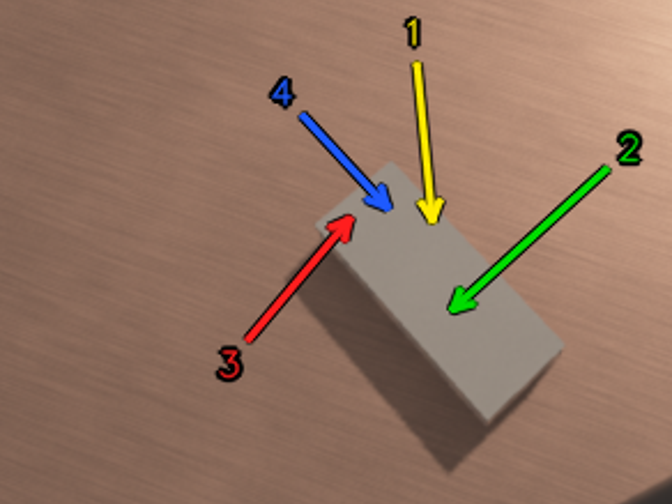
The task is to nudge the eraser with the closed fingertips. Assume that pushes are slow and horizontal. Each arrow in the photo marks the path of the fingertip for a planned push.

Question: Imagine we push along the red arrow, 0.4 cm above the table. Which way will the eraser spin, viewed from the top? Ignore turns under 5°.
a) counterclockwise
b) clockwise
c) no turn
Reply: b
